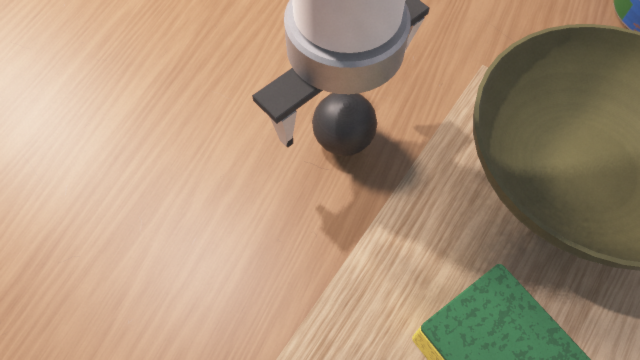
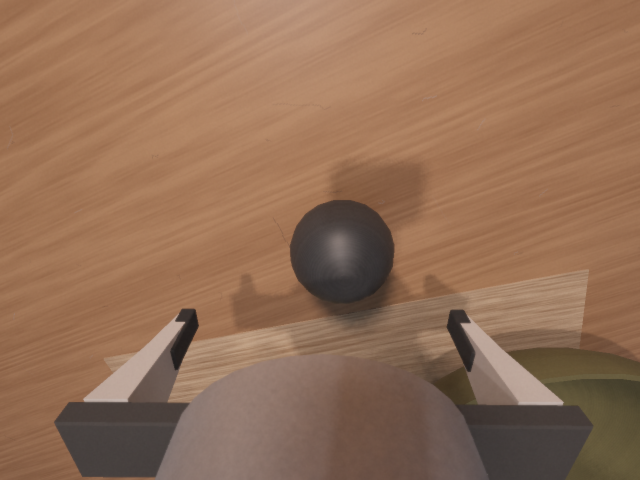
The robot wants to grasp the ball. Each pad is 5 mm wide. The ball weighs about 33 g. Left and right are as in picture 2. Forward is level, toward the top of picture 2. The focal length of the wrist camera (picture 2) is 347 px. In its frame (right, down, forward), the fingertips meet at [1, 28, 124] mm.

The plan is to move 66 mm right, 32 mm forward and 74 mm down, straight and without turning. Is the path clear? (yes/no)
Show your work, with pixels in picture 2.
Path of the gripper's tip: [322, 317] to [454, 172]
Height above the table: 64 mm to -10 mm
After 51 mm, a finger hits the ball at [293, 242].
Answer: no

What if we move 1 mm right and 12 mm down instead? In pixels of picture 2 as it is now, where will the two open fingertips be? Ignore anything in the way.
[211, 297] and [441, 298]

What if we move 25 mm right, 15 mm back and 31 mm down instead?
[279, 300] and [475, 301]

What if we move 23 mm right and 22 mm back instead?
[267, 362] and [499, 364]

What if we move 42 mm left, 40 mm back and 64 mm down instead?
[171, 300] and [326, 301]
